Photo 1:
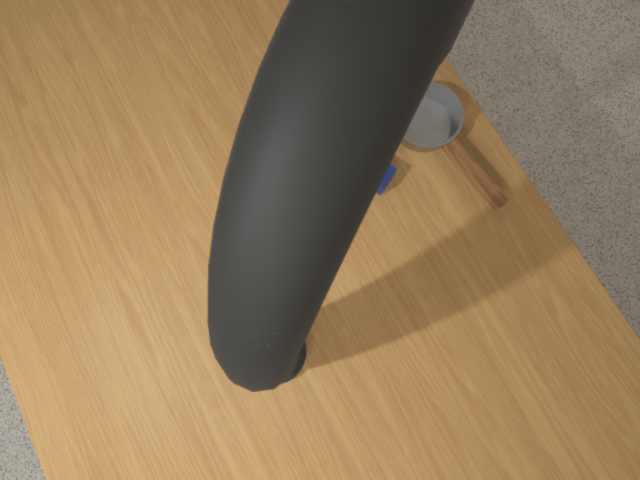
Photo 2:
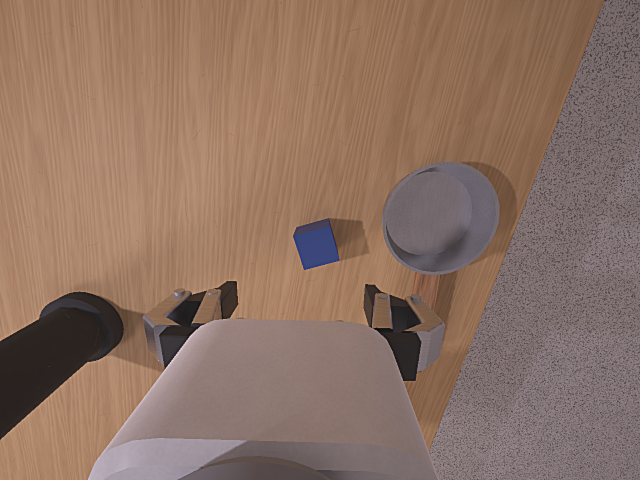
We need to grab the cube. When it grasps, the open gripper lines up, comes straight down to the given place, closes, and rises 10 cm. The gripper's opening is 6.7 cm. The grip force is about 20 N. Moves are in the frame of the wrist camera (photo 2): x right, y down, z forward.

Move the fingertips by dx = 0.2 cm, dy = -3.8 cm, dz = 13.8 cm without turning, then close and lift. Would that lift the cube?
Yes.

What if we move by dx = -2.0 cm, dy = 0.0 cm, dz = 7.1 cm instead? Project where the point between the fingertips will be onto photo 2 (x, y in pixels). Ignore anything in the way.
(281, 276)

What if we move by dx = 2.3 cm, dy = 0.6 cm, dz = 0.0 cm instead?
(344, 306)

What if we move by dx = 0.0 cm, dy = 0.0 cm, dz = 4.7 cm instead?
(305, 281)

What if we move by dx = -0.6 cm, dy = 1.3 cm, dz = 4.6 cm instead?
(296, 299)
